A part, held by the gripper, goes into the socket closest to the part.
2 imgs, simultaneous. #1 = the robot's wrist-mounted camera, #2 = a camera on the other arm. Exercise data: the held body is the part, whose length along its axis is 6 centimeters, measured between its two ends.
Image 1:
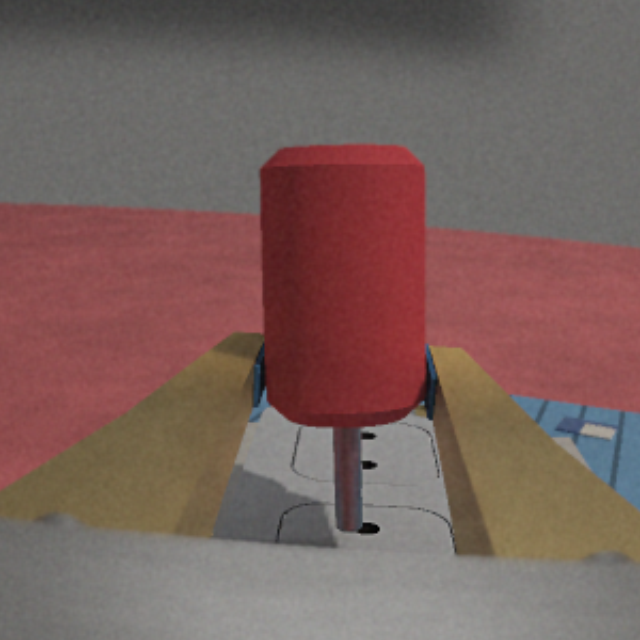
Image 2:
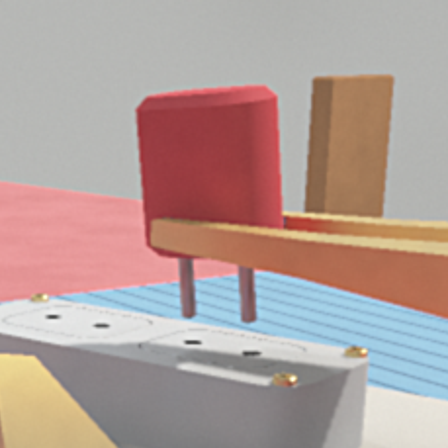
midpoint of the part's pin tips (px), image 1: [350, 508]
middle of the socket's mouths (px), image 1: [366, 551]
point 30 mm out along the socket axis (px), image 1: [375, 389]
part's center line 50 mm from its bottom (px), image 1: [343, 214]
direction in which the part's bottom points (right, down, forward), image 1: [0.01, 0.98, 0.21]
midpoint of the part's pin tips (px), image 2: [218, 319]
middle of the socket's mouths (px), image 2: [221, 347]
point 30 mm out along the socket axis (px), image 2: [226, 239]
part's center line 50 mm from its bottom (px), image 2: [207, 132]
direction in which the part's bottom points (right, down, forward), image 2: [0.11, 0.95, 0.29]
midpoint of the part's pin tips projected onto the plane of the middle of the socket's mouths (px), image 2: [217, 350]
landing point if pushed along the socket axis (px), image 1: [347, 552]
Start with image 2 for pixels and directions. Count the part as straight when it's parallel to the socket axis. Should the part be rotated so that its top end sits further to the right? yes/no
yes
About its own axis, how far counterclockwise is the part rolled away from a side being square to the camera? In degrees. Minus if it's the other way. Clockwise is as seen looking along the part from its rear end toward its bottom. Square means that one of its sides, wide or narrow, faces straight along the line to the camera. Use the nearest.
-33.7
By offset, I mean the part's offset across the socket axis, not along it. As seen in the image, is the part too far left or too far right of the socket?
Too far left
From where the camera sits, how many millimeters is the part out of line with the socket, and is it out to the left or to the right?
1.2 mm, to the left
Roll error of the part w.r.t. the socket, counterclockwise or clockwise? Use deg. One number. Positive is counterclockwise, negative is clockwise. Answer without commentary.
0.0
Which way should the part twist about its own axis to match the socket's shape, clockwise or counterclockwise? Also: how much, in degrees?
0.0°
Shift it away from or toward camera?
Away
